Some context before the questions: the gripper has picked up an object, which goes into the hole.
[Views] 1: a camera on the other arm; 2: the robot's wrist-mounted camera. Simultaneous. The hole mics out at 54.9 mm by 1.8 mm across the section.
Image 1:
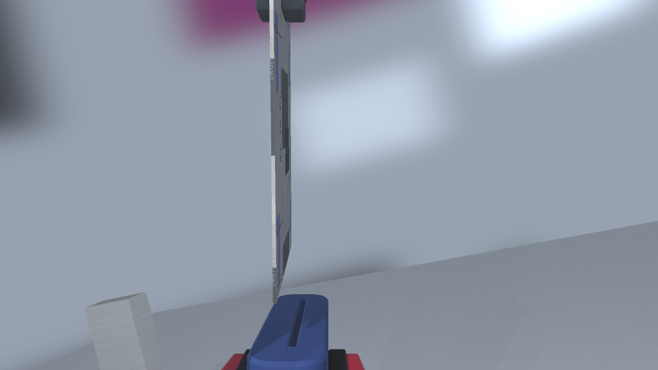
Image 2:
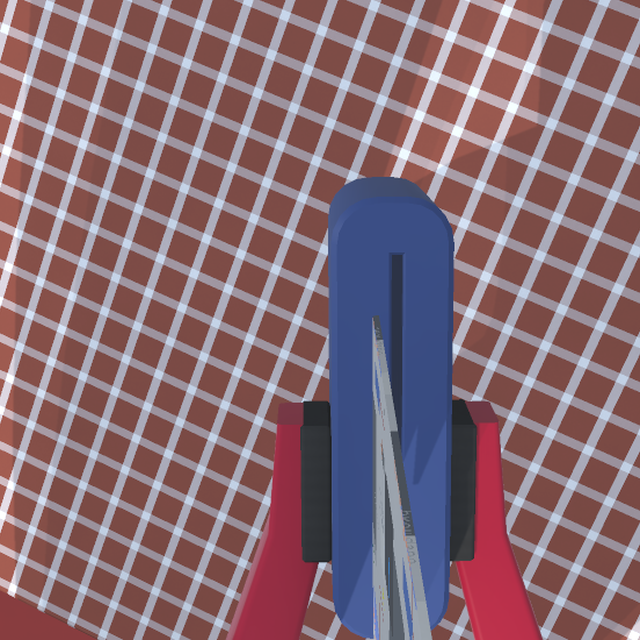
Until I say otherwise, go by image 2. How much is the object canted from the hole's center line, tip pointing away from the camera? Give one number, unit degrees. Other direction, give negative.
-9

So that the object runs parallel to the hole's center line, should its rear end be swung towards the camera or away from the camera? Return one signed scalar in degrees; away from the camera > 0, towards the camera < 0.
-9

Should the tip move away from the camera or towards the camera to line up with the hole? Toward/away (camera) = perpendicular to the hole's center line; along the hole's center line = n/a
Towards

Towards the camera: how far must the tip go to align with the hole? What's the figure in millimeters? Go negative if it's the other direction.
3.8

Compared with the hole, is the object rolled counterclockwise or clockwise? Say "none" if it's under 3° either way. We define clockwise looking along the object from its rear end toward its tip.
none

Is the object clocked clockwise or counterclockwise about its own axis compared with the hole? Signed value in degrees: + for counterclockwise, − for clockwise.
1

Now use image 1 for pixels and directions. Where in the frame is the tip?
x=283, y=269

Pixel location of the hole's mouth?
x=299, y=318

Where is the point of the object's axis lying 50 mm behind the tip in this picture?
x=282, y=103

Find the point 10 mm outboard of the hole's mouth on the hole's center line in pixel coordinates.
x=299, y=286

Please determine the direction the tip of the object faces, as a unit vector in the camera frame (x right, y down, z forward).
[-0.01, 0.99, 0.14]

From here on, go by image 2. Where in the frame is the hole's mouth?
x=396, y=419

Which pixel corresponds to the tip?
x=375, y=479

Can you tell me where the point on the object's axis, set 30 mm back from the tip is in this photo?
x=389, y=594

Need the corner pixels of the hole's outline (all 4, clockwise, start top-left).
x=391, y=258, x=403, y=258, x=401, y=572, x=390, y=572

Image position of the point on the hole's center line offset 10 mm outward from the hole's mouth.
x=401, y=438

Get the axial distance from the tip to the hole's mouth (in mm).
16.0 mm

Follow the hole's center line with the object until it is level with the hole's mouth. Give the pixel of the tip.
x=370, y=446

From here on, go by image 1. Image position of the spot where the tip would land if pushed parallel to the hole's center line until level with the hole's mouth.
x=283, y=322

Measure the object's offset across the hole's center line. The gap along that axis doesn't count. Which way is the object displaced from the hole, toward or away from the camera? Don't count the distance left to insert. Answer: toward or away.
toward

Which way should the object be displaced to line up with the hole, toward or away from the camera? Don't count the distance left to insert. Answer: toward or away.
away
